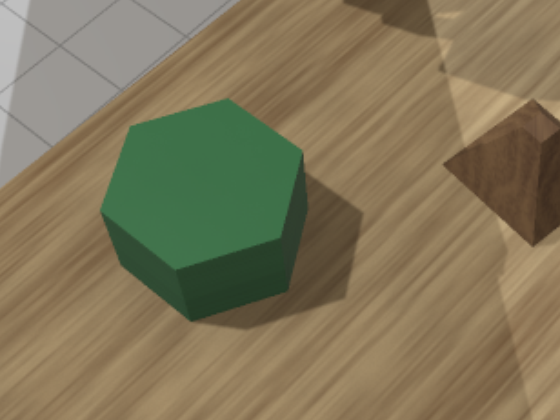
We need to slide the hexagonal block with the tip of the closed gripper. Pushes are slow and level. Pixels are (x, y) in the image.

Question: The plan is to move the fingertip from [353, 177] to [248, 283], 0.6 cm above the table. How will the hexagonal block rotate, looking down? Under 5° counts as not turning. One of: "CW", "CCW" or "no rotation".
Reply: CW
